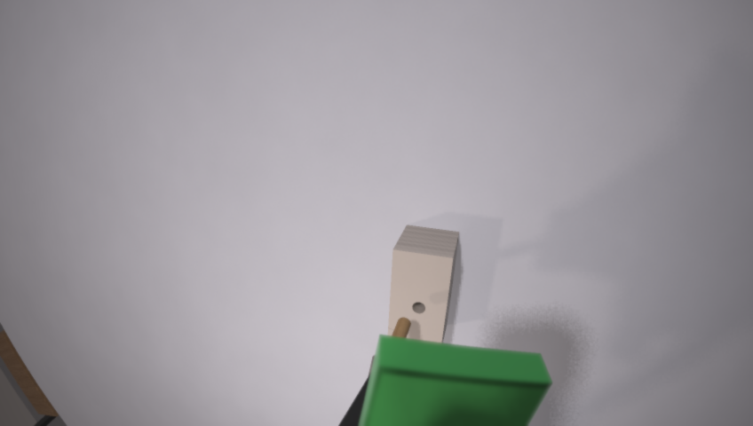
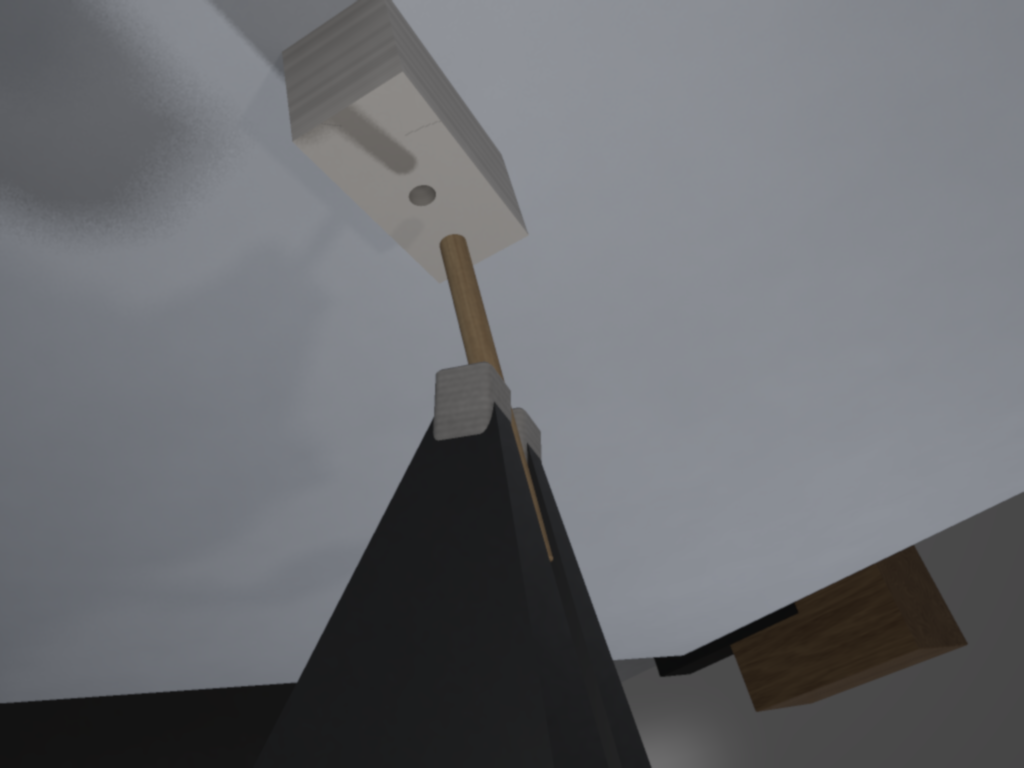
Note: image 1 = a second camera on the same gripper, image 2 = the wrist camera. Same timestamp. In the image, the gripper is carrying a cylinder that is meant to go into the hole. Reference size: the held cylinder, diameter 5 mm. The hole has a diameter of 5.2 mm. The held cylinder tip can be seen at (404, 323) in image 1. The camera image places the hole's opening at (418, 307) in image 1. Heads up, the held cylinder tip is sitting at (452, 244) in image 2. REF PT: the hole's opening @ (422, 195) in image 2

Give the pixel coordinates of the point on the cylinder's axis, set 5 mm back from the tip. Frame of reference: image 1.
(401, 330)
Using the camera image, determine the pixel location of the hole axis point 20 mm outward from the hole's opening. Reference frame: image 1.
(408, 337)
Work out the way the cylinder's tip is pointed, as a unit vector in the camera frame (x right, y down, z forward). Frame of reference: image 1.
[0.26, -0.35, 0.90]
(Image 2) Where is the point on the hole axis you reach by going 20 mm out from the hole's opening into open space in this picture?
(441, 274)
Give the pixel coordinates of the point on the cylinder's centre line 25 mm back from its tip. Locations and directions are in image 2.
(481, 354)
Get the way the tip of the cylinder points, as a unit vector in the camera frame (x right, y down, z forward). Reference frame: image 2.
[-0.24, -0.82, 0.53]
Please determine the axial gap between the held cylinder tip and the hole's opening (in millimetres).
13.6 mm
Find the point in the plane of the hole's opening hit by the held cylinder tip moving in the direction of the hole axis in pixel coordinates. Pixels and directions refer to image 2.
(439, 192)
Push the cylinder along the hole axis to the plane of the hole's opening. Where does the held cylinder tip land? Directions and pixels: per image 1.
(411, 303)
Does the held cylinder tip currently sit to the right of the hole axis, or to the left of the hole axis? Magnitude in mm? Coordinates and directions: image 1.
left, 3.2 mm
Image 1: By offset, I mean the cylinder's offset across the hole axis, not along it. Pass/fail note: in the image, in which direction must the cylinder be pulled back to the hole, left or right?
Right
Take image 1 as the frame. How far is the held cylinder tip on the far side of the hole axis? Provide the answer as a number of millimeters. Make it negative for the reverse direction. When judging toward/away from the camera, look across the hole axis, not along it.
-0.7
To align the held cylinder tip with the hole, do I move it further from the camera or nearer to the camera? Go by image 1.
further
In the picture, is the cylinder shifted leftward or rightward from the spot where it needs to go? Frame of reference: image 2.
It's shifted rightward.
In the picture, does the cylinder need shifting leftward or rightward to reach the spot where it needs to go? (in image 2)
It needs shifting leftward.
